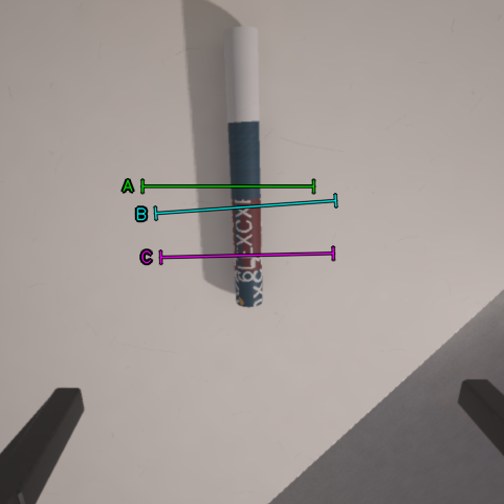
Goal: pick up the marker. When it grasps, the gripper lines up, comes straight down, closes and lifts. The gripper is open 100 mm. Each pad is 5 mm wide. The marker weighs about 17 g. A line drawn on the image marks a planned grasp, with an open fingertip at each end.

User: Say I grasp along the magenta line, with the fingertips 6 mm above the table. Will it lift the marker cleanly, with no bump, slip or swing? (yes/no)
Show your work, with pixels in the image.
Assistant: Open fingertips: (160, 257) and (333, 253)
Way in: clear.
The fingers overlap it by 11 mm from their tips.
Width at the pads: 15 mm
Once gripped, the pads press on it head-on.
Weight: about 17 g
Center of mass: (245, 181), 42 mm horizontally from the middle of where it's gripped
The pads can hold that.
Answer: yes
